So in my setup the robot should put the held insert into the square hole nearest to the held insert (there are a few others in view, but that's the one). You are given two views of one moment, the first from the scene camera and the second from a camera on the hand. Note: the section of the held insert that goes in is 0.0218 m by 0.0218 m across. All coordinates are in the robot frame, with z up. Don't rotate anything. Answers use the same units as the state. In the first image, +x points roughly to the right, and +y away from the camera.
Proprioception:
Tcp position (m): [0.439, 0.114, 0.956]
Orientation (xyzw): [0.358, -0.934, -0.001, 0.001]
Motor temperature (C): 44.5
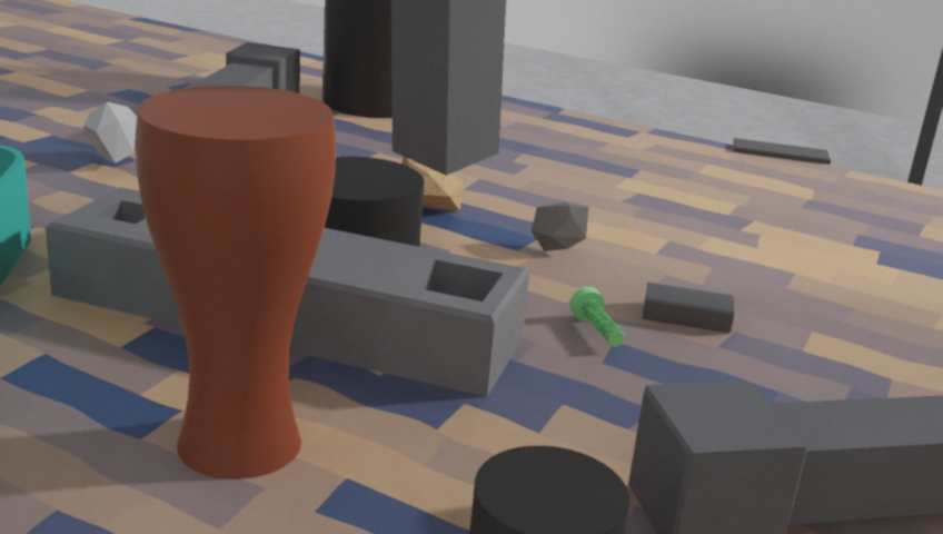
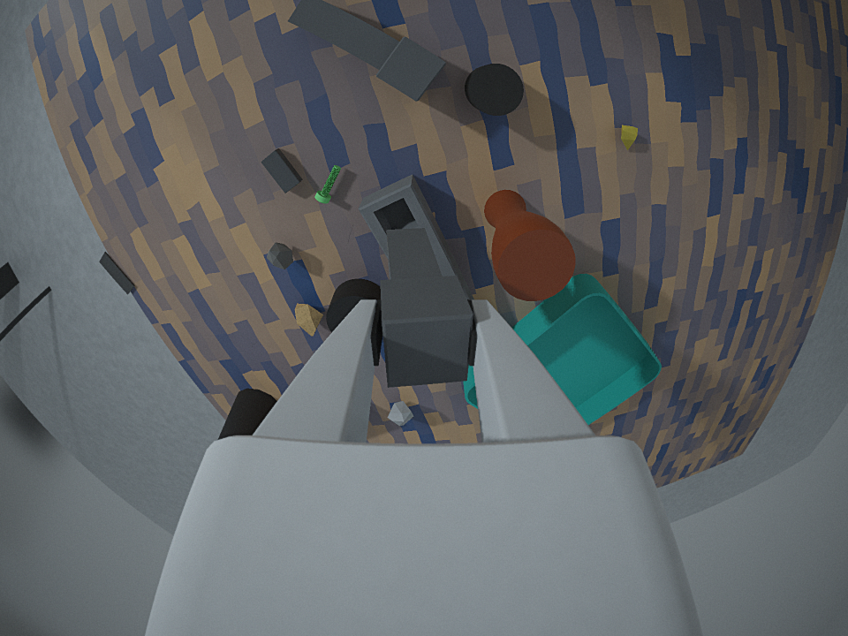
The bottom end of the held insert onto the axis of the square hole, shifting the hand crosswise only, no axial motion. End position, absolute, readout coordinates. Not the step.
[0.446, 0.119, 0.956]
